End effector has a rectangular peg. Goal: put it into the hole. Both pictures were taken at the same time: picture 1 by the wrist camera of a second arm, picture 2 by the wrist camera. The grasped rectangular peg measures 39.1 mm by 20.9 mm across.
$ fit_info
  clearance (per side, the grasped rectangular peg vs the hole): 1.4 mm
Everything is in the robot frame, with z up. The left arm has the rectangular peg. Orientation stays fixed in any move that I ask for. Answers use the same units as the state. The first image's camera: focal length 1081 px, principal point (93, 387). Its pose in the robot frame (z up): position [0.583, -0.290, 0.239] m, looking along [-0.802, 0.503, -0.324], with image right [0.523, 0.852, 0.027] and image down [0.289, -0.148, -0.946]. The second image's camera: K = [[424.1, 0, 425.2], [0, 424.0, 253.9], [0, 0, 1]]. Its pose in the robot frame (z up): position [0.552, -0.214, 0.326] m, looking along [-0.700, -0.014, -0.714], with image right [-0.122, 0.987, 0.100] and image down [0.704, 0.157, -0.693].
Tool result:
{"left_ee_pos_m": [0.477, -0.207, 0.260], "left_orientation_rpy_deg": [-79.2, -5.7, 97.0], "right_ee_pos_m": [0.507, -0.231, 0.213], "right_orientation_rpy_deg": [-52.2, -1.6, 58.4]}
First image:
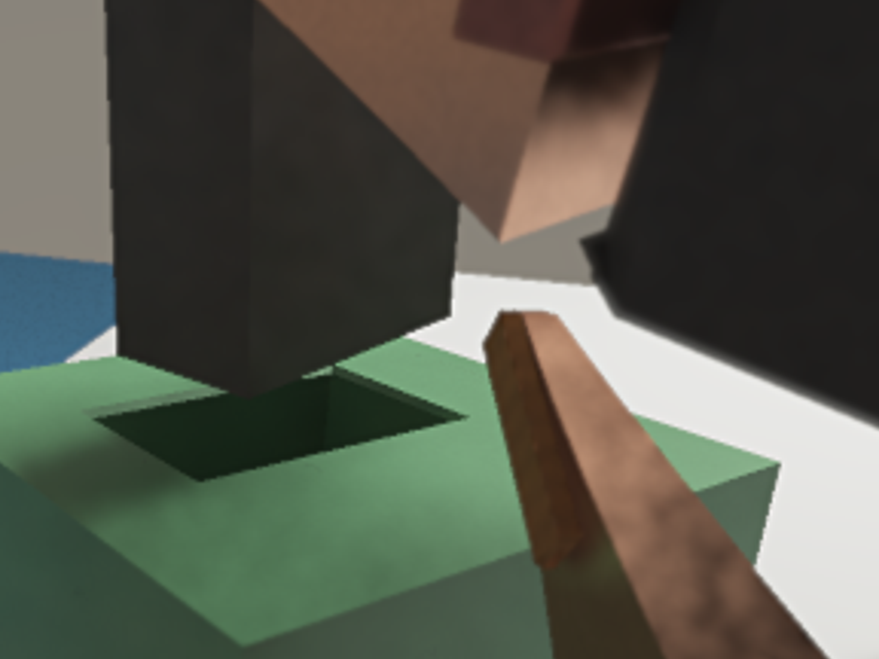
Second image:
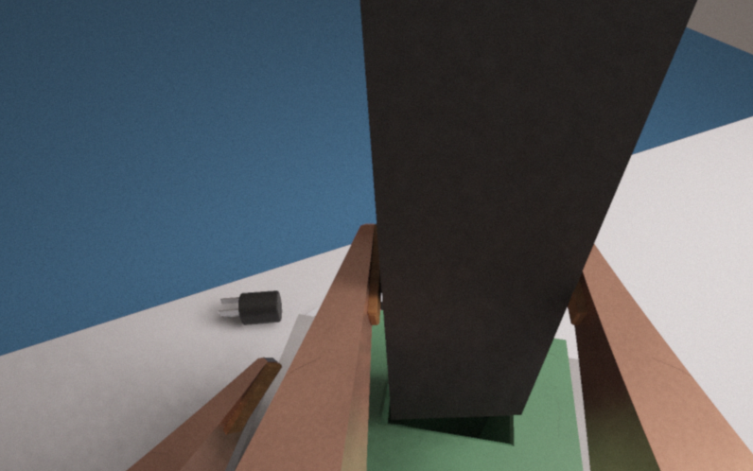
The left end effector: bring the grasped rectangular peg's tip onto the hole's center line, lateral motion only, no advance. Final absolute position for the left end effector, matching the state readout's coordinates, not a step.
[0.476, -0.207, 0.260]

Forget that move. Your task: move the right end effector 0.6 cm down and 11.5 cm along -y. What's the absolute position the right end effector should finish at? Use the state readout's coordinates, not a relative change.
[0.507, -0.346, 0.207]
